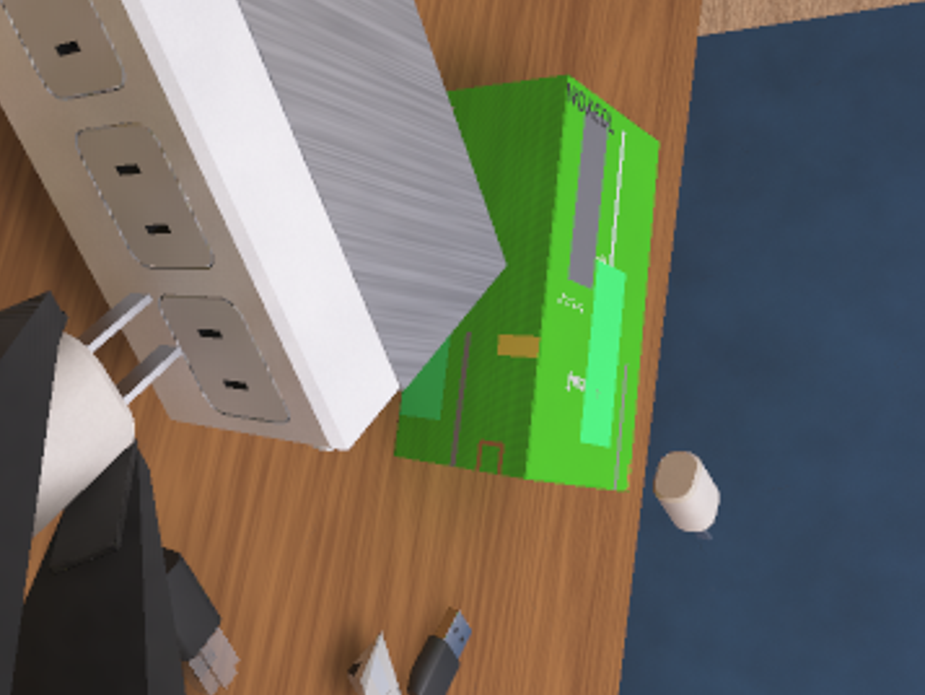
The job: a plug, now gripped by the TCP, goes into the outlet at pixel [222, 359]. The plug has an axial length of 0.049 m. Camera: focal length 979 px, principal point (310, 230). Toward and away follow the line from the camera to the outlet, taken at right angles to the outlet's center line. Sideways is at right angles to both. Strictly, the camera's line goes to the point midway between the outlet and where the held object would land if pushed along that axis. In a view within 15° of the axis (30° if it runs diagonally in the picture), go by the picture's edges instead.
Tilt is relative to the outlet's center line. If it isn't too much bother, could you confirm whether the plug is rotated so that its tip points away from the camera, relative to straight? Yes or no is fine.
No

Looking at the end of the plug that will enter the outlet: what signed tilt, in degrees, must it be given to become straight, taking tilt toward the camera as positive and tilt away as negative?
-3.3°

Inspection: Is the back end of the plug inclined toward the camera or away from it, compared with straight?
The back end is inclined 3.3° away from the camera.

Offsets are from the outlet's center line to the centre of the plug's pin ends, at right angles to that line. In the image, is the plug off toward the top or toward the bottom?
Top

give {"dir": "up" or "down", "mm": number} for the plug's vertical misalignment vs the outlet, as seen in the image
{"dir": "up", "mm": 14.1}

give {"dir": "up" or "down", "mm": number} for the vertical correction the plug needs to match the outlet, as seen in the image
{"dir": "down", "mm": 14.1}
